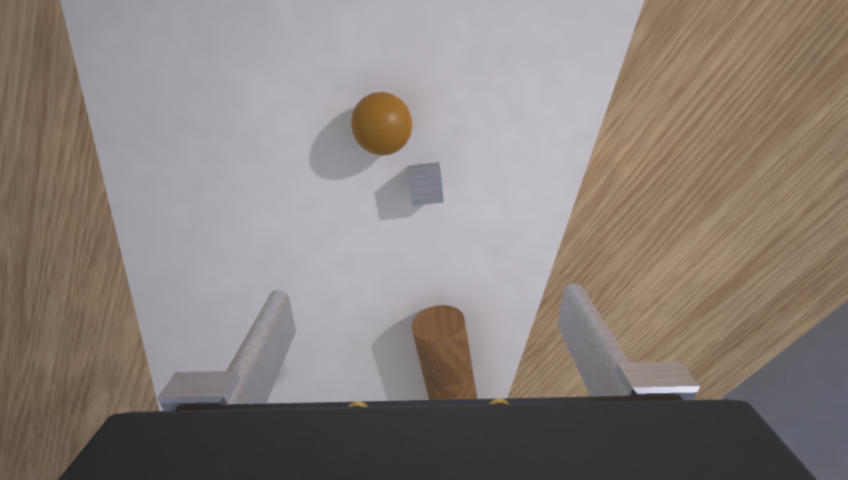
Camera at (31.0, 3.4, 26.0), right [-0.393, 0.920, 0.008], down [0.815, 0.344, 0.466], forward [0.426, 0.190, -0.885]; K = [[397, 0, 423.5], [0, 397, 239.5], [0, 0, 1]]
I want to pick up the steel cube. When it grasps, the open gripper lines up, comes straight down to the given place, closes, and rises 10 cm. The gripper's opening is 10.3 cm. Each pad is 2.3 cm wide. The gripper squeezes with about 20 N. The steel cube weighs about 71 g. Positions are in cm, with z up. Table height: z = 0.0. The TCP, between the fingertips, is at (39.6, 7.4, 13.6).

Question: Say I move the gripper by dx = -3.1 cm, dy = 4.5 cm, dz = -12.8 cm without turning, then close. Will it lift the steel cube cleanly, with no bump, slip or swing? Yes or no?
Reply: No

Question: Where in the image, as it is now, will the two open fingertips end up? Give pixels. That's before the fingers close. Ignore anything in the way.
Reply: (426, 176) and (582, 172)

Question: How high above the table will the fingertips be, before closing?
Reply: 0.9 cm
